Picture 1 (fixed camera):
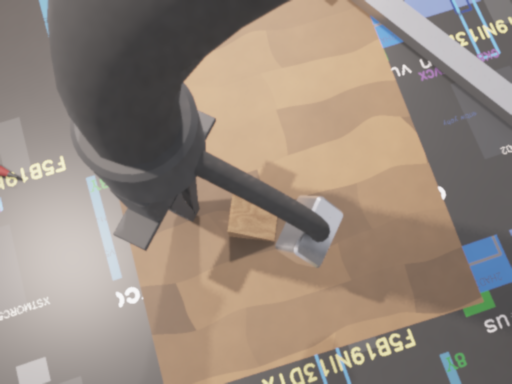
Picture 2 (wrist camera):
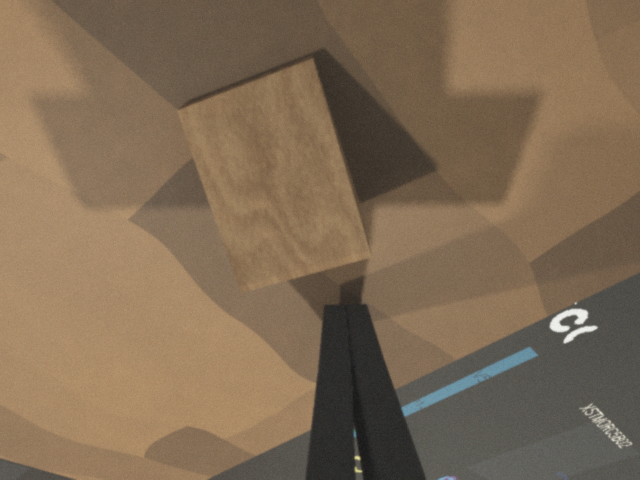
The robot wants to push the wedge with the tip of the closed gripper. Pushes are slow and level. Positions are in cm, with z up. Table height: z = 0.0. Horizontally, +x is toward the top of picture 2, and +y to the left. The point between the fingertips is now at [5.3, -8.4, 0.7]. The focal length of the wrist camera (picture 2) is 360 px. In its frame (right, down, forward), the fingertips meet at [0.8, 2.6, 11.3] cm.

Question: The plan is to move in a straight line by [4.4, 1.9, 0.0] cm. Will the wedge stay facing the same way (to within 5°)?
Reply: No
